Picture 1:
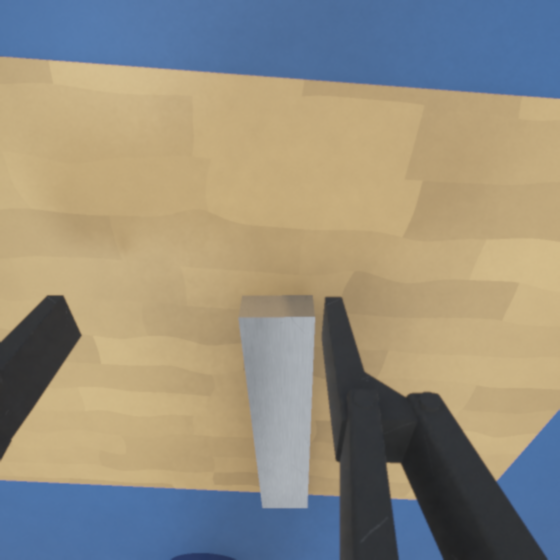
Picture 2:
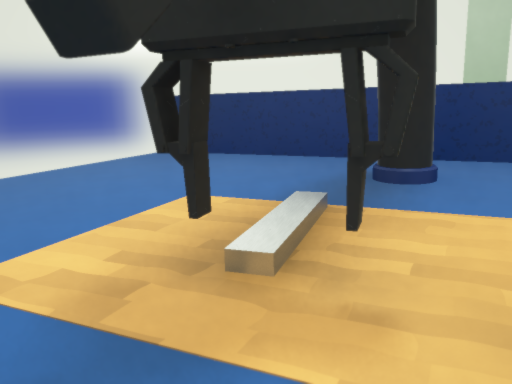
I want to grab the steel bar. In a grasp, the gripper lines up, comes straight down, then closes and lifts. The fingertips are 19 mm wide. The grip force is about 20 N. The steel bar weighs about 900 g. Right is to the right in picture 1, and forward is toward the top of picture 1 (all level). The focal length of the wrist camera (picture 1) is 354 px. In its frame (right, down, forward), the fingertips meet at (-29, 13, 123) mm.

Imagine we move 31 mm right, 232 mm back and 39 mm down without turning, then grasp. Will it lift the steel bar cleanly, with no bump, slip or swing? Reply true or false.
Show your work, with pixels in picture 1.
Open fingertips: (230, 498) and (336, 499)
Their height above the table: 7 mm
Way in: clear.
The fingers overlap it by 9 mm from their tips.
Width at the pads: 35 mm
Once gripped, the pads press on it head-on.
Weight: about 900 g
Center of mass: (281, 425), 99 mm horizontally from the middle of where it's gripped
That's more twist than the pads can resist.
Answer: false

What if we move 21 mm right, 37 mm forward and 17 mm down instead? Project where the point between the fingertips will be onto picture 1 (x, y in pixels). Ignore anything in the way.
(256, 197)

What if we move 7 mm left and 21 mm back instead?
(186, 358)

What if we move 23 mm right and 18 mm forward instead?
(261, 276)

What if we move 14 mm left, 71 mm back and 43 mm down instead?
(204, 360)

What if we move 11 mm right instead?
(230, 317)

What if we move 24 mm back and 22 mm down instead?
(215, 326)

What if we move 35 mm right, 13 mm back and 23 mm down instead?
(295, 305)
